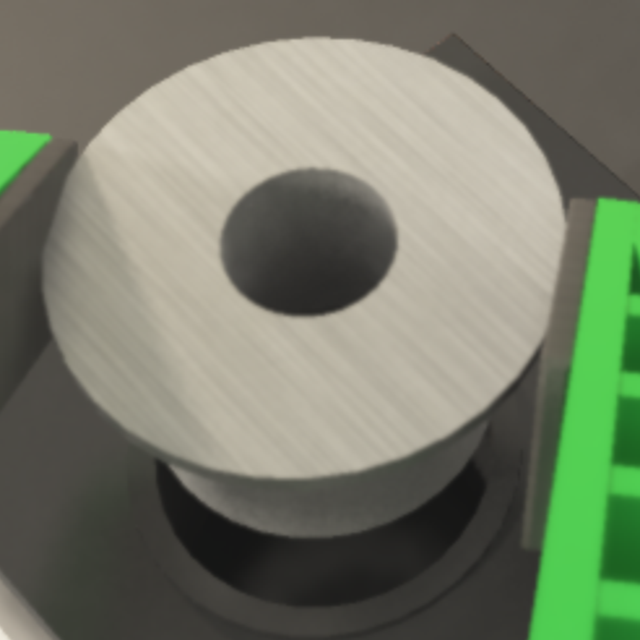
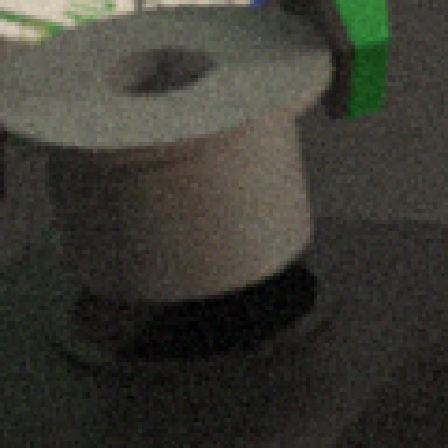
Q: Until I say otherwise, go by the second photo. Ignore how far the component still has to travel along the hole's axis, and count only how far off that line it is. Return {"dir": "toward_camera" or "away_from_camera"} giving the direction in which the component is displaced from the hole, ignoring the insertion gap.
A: {"dir": "toward_camera"}
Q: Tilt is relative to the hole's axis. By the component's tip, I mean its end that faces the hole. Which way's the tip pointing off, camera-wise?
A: Away from the camera.
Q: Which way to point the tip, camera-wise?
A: Toward the camera.
